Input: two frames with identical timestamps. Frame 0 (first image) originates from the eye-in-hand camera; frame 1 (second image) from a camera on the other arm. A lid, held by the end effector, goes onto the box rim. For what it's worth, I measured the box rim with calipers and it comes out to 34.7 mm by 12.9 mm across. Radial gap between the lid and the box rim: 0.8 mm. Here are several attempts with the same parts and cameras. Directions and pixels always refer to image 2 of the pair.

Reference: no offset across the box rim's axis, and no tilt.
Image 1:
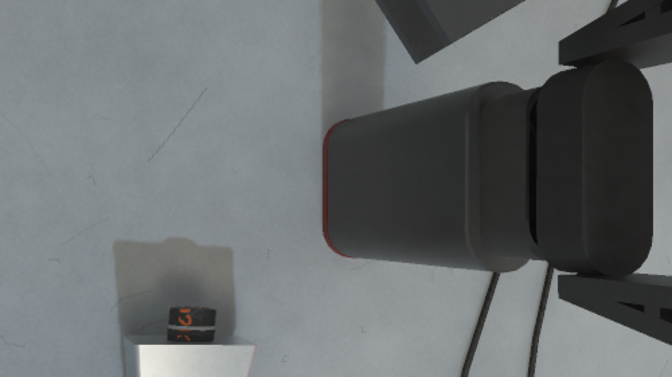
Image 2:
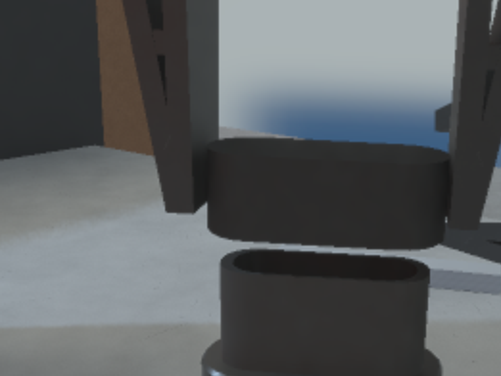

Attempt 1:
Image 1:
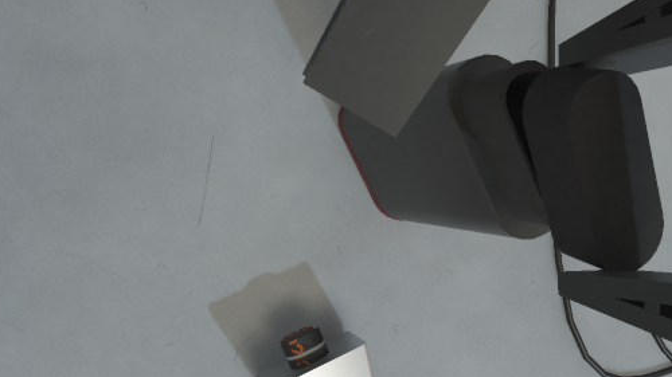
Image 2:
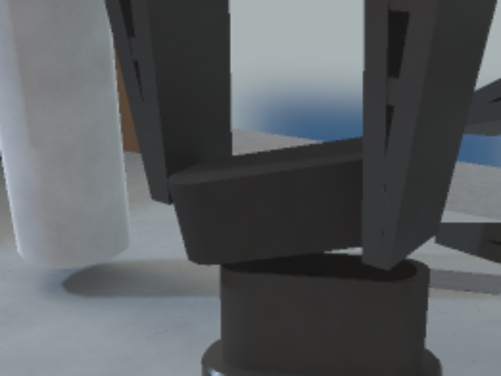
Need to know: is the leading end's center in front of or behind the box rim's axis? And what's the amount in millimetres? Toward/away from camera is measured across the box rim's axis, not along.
0.5 mm behind
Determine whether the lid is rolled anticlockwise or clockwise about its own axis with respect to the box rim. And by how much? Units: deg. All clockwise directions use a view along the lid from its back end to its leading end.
3° clockwise
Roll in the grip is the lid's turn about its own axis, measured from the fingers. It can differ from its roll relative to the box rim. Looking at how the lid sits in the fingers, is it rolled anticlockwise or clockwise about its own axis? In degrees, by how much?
26° anticlockwise
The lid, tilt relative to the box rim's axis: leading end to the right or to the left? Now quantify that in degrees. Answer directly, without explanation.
12° right
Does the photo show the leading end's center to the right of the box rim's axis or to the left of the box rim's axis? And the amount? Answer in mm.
4.0 mm left
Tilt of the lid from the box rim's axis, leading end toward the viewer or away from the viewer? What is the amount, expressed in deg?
1° away
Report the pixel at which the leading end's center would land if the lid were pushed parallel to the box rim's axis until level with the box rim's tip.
(301,263)

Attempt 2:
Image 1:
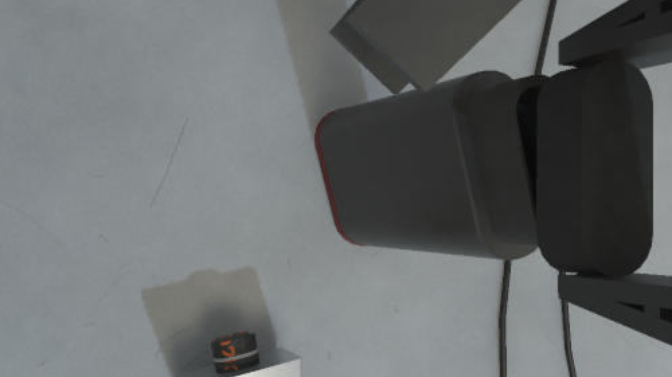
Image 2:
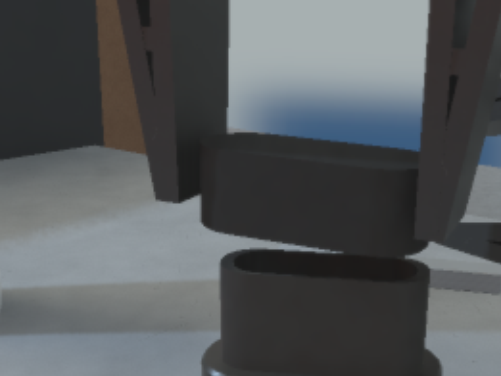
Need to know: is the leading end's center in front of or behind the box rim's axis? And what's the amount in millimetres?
0.2 mm behind
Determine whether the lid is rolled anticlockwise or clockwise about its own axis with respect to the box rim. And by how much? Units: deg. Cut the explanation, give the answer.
15° clockwise
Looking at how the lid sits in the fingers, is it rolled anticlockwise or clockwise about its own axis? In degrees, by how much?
0°
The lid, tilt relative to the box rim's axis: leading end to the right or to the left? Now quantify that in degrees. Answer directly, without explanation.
0°
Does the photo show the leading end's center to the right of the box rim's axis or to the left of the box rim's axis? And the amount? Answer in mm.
2.2 mm left
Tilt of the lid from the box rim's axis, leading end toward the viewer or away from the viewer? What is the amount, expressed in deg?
1° away
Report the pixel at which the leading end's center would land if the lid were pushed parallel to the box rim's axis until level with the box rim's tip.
(312,264)

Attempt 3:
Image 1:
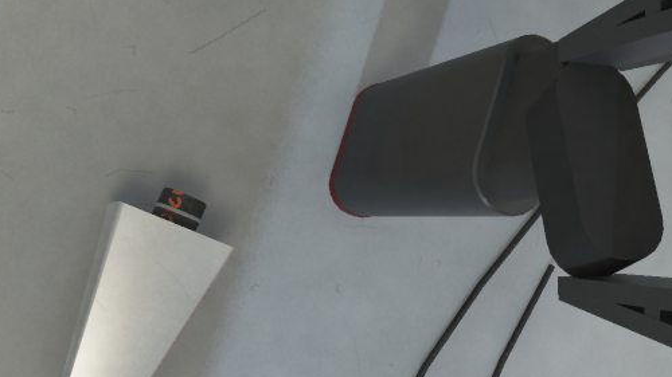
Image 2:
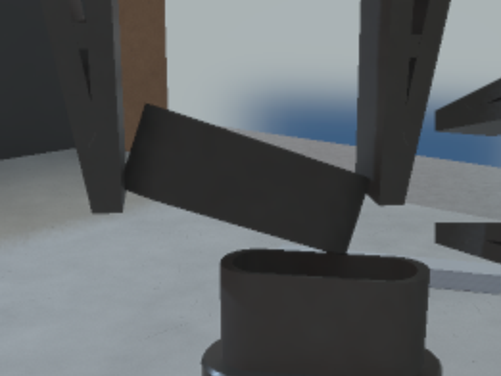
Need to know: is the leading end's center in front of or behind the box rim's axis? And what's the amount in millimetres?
3.0 mm behind
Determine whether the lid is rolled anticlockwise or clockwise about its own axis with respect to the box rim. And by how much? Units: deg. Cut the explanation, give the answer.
18° anticlockwise
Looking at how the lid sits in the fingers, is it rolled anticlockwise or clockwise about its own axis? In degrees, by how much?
1° anticlockwise
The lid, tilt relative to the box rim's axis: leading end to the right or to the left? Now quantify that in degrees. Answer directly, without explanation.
17° left
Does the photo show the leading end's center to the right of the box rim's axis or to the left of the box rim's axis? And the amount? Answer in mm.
14.6 mm left
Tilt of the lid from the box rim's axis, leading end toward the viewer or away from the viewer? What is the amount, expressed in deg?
12° toward
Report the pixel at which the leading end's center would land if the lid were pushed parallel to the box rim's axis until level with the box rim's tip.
(237,258)
